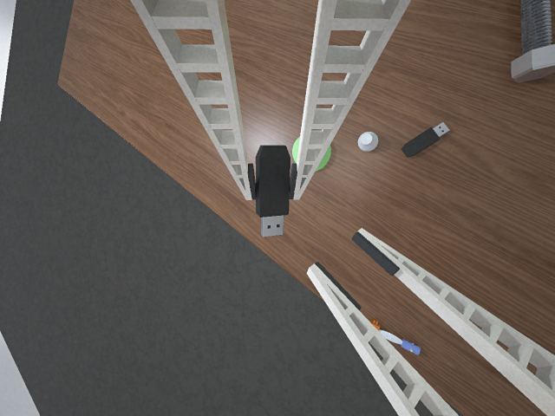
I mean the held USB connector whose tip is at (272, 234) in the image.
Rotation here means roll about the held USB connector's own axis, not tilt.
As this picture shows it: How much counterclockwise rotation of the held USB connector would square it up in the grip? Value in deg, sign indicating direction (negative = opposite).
-18
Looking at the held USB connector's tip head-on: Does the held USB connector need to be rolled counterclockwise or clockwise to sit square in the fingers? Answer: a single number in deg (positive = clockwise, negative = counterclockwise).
-18
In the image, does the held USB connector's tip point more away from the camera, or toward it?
Away
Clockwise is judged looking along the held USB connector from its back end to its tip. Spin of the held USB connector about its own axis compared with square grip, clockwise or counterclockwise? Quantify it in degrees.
Counterclockwise, 18°
